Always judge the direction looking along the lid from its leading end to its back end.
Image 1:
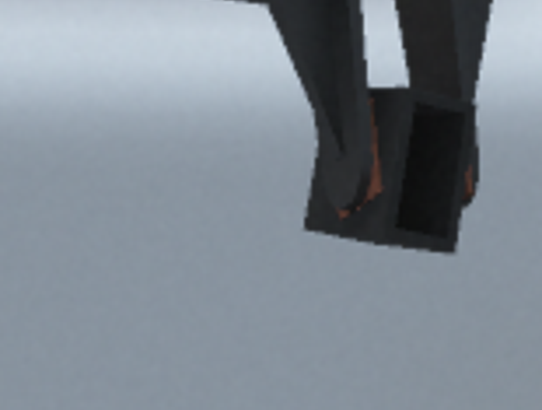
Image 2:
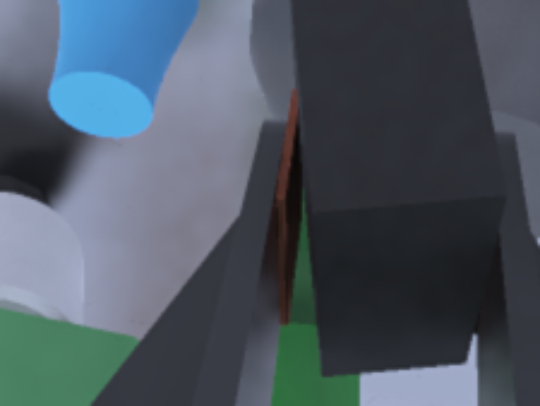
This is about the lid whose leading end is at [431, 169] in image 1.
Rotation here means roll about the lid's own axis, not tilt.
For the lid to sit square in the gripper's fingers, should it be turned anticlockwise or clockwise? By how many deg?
Anticlockwise, 9°
